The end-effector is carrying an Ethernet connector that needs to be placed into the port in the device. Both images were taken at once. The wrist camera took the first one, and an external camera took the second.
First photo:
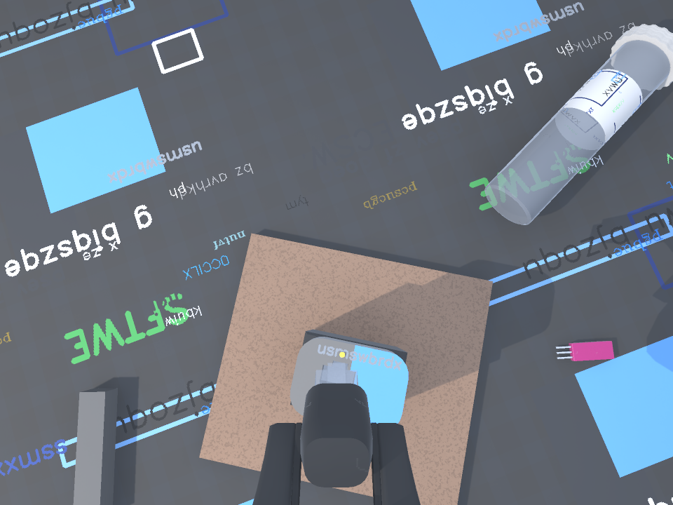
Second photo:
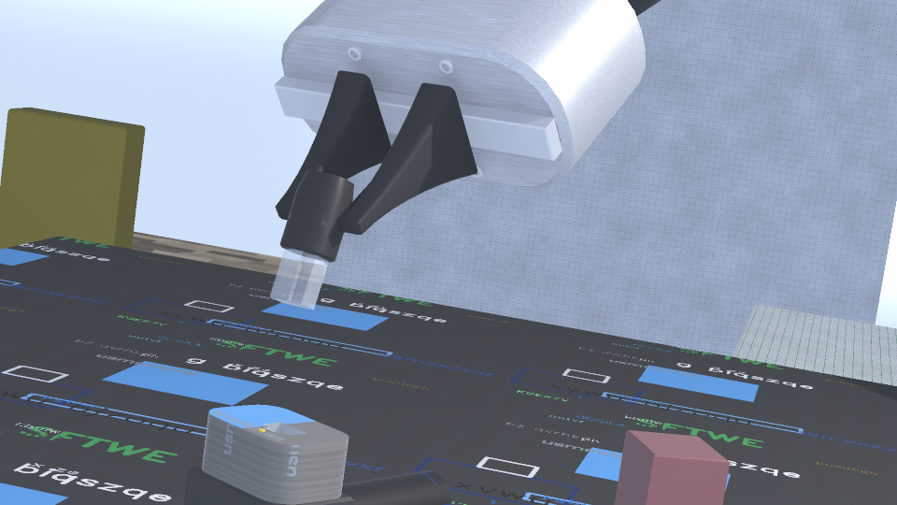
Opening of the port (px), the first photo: (337, 378)
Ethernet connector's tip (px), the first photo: (336, 380)
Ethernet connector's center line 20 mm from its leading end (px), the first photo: (336, 416)
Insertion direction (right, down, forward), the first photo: [0.02, 0.14, 0.99]
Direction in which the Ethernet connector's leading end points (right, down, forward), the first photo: [0.00, -0.17, 0.99]
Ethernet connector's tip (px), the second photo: (291, 303)
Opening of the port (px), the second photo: (285, 428)
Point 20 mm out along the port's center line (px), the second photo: (293, 362)
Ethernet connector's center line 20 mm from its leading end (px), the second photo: (312, 238)
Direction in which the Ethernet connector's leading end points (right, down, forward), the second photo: [-0.28, 0.95, -0.13]
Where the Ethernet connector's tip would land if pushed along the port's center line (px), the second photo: (275, 430)
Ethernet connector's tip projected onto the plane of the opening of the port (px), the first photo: (338, 367)
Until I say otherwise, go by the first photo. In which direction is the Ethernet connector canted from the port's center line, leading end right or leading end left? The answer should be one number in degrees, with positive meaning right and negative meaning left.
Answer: -1
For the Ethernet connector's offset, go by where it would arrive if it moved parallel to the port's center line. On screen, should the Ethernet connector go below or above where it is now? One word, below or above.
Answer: below
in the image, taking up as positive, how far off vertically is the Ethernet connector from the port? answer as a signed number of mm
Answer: +3.9 mm
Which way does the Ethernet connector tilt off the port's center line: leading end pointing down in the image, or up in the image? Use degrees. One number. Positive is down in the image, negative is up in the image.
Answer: -18
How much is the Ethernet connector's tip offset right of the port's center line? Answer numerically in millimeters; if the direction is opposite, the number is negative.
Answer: +0.5
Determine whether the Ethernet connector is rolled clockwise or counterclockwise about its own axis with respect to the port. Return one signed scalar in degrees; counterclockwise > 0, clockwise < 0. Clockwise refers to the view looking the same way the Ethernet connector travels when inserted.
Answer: +11
